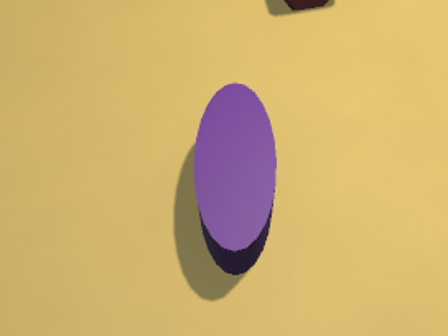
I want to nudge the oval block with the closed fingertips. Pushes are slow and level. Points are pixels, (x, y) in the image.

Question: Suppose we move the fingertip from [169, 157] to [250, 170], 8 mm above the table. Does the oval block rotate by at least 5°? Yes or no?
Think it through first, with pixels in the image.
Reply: In the image, it goes mostly right.
The center of mass is at [235, 177]. Projected to the push's height, it's at [235, 187].
The push's line passes above the center of mass.
Pushing right, above the center of mass, turns it clockwise.
Answer: Yes
